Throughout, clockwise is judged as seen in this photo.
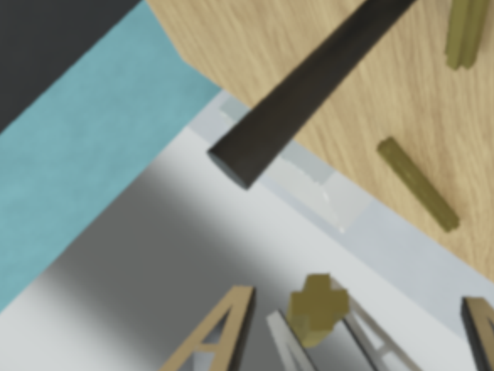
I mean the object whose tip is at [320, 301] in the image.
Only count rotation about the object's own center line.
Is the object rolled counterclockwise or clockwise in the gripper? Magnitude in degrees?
clockwise, 29°
